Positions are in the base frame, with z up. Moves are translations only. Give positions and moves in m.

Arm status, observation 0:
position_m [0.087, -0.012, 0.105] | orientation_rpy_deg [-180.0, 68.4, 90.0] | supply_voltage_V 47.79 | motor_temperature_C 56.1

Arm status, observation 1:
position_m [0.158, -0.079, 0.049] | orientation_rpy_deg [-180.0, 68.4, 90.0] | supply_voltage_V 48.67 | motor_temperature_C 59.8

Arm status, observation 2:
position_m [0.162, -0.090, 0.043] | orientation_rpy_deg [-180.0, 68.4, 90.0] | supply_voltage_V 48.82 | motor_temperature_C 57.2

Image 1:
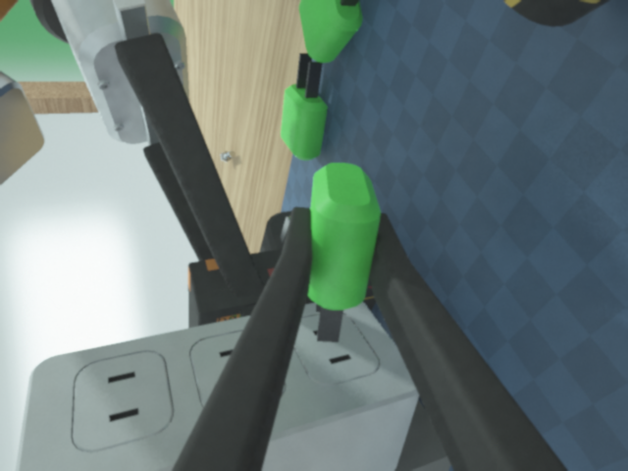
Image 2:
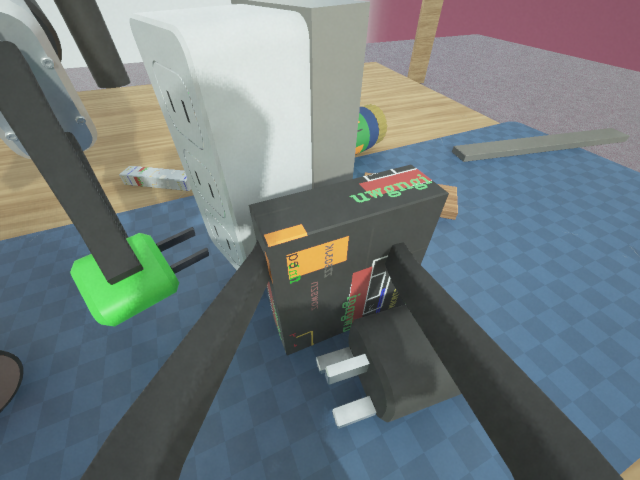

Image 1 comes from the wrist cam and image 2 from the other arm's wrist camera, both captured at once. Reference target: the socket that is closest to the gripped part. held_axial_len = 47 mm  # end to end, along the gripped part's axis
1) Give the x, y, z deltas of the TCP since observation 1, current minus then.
[0.004, -0.011, -0.006]
